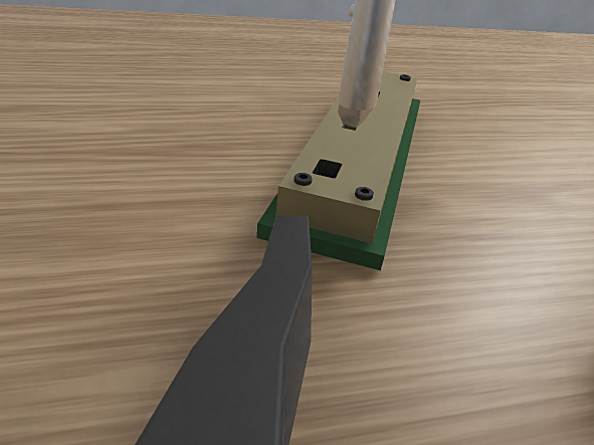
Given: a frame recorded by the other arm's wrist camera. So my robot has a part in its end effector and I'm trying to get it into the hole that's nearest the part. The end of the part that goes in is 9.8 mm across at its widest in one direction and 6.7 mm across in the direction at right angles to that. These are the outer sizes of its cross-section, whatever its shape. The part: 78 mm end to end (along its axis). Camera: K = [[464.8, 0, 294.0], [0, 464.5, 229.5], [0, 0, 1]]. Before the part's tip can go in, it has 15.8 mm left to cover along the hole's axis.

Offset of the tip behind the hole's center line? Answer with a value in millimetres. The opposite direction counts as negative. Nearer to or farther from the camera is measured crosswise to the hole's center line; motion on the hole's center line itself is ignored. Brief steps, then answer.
Tip at (353, 122), hole at (327, 168)
Gap along the axis ≈ 15.8 mm
Pushed straight in, it lands at (344, 172)
Its miss has a component of 1.1 px toward the viewer
Scale that way ≈ 1.59 px/mm
Offset = 1.1 / 1.59 = 0.7 mm
Answer: -0.7
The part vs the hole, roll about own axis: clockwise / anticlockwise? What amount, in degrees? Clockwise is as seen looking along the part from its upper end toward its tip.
clockwise, 13 degrees
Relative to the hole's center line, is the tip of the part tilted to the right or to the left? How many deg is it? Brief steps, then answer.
Tip at (353, 122)
20 mm back along its center line: (366, 48)
If it were straight, that would be at (366, 48)
The difference has a component of 0.1 px to the left
At about 3.97 px/mm, that's 0.1 / 3.97 = 0.0 mm
Its upper end leans asin(0.0 / 20) = 0° that way
Answer: 0 degrees
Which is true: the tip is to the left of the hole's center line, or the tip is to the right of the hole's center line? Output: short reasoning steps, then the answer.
Tip at (353, 122), hole at (327, 168)
Gap along the axis ≈ 15.8 mm
Pushed straight in, it lands at (344, 172)
Its miss has a component of 17.3 px to the right
Scale that way ≈ 3.35 px/mm
Offset = 17.3 / 3.35 = 5.2 mm
Answer: right
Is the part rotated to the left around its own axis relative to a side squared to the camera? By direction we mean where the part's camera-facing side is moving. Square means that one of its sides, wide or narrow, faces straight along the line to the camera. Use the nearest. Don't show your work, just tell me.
yes
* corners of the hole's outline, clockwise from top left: (320, 158), (342, 163), (335, 178), (311, 173)
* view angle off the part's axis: 68 degrees
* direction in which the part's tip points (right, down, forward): [-0.09, 0.80, 0.59]
